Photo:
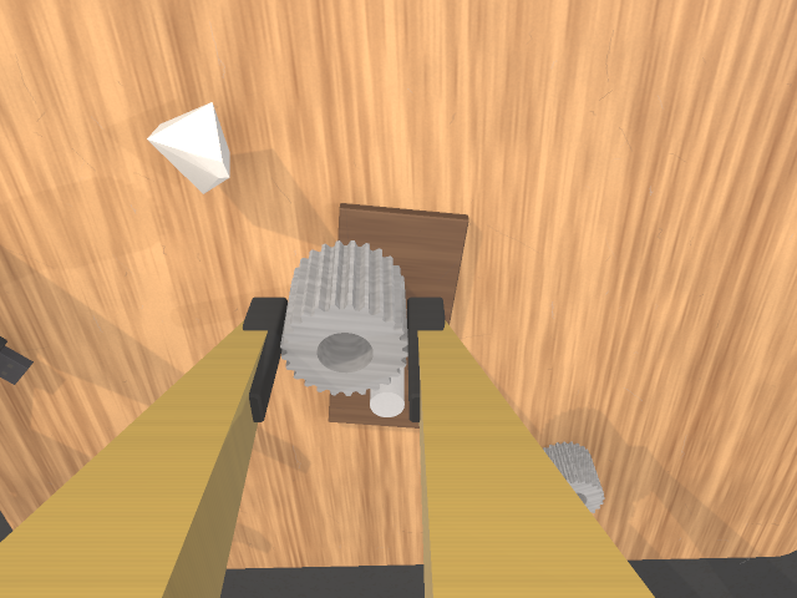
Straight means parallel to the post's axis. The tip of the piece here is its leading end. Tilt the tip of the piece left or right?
Right
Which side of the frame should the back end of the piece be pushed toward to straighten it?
Left
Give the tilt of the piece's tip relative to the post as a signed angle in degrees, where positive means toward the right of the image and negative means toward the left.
-2.3°
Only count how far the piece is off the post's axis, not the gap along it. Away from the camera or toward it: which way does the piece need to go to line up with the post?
away
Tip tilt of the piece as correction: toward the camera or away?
As correction, the tip should be tilted 5.4° away from the camera.
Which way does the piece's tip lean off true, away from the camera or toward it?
Toward
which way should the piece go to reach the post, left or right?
right
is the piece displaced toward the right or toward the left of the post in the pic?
toward the left
